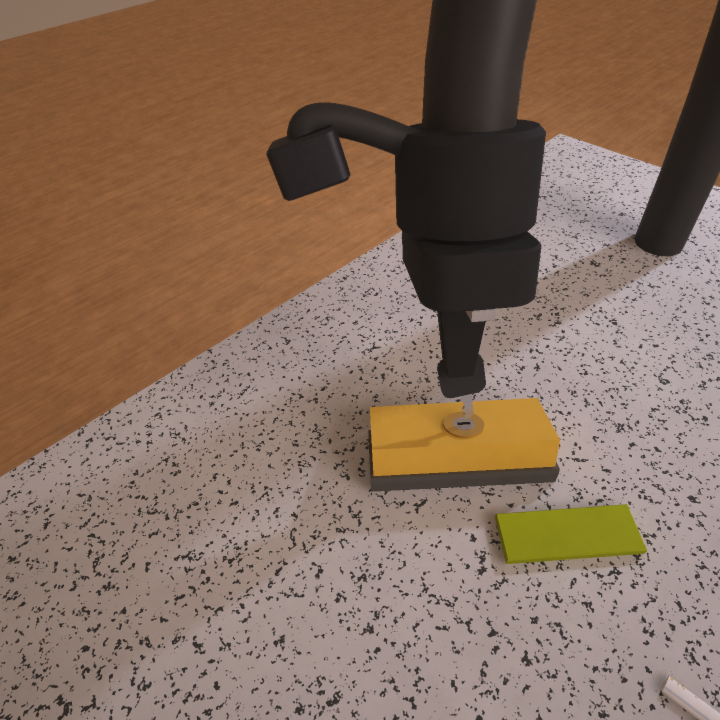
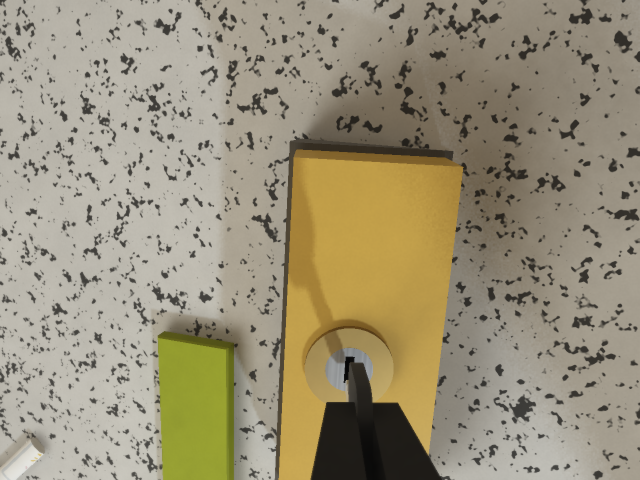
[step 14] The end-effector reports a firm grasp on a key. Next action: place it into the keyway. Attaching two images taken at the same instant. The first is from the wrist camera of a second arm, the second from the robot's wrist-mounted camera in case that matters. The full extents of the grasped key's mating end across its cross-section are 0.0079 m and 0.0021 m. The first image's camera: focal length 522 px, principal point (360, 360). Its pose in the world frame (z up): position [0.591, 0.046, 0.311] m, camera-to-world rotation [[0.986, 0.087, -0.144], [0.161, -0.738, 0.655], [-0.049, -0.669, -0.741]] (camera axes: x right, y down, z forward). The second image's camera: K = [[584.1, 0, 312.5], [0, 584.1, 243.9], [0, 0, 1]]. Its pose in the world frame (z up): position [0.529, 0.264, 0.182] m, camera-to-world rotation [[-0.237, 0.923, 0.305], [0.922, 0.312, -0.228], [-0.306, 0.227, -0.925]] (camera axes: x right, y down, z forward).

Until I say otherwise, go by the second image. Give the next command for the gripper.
Tilt the key's tail end 9 degrees away from the viewer, pivoting on its tip. Roll it 3 degrees clockwise, as seen from its tail end. Move the key 2 mm toward the viewer. Then guide it straight in.
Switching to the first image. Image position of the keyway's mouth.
(463, 423)
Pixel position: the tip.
(468, 417)
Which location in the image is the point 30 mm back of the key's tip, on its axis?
(462, 378)
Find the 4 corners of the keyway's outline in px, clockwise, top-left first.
(456, 422), (469, 421), (470, 424), (457, 425)
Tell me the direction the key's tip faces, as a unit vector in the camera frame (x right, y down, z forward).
[0.22, 0.84, 0.49]
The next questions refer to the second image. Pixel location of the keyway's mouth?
(349, 369)
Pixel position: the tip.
(349, 385)
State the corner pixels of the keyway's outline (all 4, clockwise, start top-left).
(345, 356), (354, 356), (352, 383), (343, 382)
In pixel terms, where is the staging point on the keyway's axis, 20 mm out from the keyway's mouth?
(353, 406)
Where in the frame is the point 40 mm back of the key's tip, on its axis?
(362, 447)
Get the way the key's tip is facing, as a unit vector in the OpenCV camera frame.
[-0.01, -0.09, 1.00]
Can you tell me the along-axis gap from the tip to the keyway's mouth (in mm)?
5 mm
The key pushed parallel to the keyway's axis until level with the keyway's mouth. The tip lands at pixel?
(348, 377)
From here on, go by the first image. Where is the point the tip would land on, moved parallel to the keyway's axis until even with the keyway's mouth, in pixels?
(467, 423)
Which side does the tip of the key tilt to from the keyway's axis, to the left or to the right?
right
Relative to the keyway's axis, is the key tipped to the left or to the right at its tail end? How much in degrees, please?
left, 9 degrees
